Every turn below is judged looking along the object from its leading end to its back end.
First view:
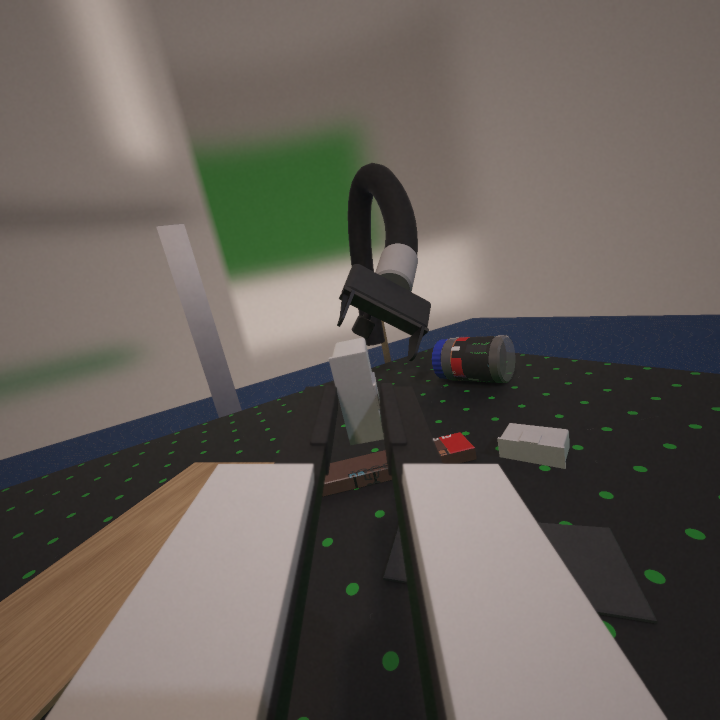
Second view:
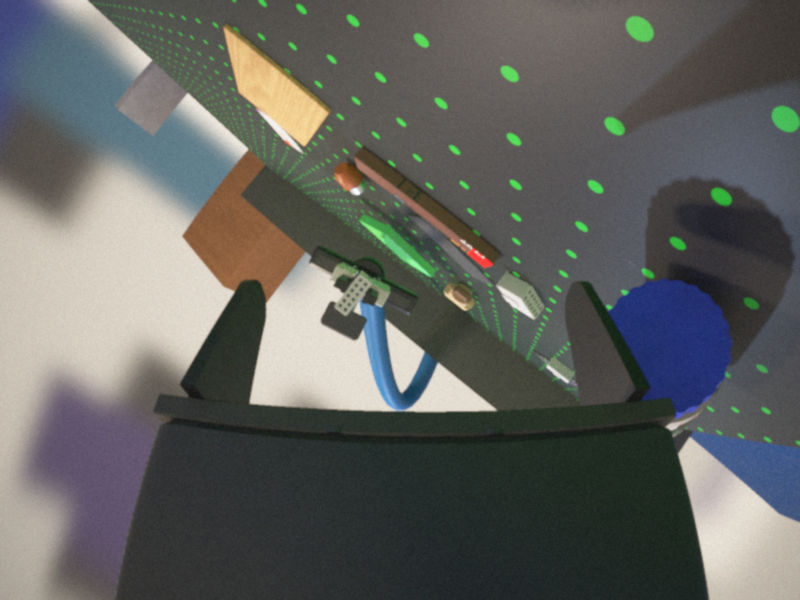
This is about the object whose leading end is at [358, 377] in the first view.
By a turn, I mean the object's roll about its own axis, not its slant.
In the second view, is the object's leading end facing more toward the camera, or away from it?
Toward
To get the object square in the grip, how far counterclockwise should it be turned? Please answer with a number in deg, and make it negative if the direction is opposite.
12
